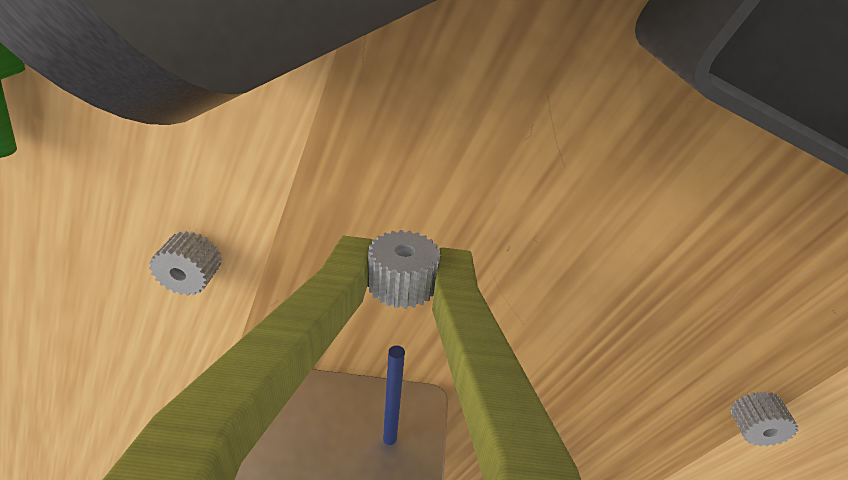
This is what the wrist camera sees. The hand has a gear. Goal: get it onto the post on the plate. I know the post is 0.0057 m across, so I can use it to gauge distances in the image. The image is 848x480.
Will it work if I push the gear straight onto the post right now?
Yes. It's lined up and straight, so slide it straight on.
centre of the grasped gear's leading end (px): (401, 285)
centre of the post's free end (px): (396, 351)
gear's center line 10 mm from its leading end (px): (403, 259)
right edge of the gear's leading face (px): (432, 287)
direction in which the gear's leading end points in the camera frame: [-0.10, 0.80, 0.59]
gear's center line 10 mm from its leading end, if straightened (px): (403, 259)
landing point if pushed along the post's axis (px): (396, 351)
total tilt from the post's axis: 0°
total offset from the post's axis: 0.0 mm
